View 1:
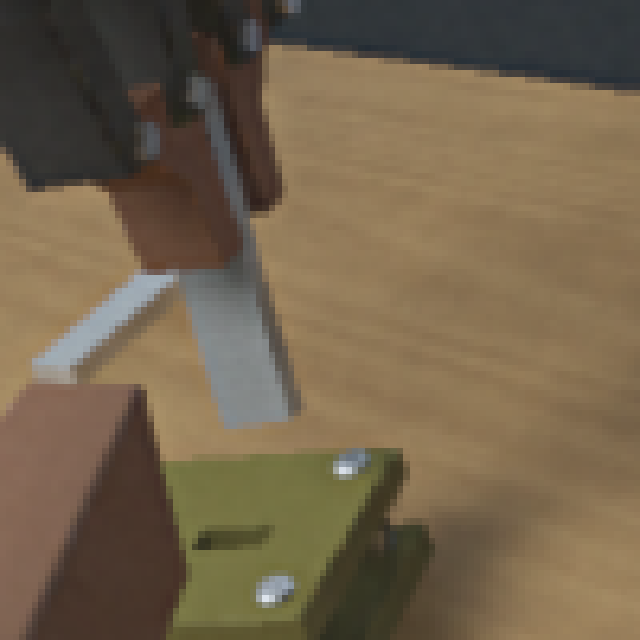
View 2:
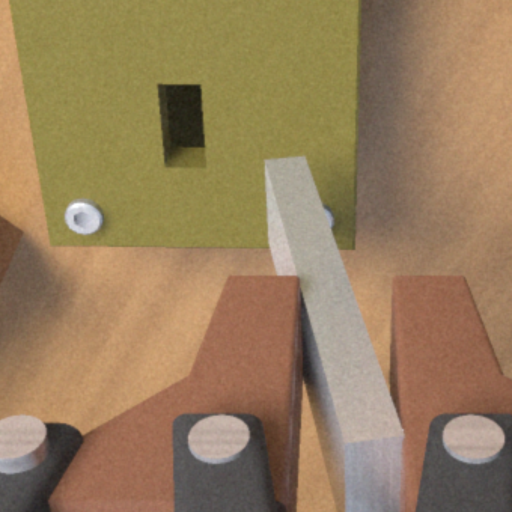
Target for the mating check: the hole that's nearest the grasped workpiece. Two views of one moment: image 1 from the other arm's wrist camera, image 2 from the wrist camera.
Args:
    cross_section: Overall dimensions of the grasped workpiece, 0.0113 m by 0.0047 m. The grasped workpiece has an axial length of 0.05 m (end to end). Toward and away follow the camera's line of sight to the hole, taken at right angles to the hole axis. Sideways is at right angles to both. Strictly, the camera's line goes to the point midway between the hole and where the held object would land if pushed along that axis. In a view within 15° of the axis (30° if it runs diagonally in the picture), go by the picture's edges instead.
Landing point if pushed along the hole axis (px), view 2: [290, 153]
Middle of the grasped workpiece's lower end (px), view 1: [264, 418]
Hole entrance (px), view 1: [231, 538]
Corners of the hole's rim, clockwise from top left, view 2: [157, 83], [201, 84], [206, 168], [164, 167]
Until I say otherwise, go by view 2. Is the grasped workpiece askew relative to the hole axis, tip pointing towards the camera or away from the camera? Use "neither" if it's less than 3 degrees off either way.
Away
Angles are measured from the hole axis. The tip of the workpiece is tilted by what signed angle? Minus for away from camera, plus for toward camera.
-5°
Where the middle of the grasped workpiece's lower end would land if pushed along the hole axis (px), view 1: [287, 483]
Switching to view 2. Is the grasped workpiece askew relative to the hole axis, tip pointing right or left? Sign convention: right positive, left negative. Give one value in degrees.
-10
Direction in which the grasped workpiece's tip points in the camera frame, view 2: [-0.19, -0.51, 0.84]
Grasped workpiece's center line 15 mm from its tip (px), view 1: [235, 321]
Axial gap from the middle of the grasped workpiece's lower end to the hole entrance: 11.3 mm
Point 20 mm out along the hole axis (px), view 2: [159, 212]
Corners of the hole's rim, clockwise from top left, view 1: [203, 528], [274, 525], [260, 548], [189, 550]
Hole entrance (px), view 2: [182, 127]
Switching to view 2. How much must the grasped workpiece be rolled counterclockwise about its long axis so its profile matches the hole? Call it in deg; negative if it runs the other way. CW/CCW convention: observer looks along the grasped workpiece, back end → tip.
-1
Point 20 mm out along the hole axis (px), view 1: [186, 420]
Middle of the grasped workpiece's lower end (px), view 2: [286, 200]
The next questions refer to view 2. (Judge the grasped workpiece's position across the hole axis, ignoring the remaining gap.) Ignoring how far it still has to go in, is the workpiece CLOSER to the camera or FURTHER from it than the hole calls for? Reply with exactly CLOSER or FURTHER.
FURTHER
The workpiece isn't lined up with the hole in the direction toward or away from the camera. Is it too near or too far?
Too far
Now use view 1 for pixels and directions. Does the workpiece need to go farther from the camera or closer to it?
Closer to the camera, by 9.3 mm.
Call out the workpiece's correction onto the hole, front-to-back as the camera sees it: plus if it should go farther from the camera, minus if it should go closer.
-9.3 mm
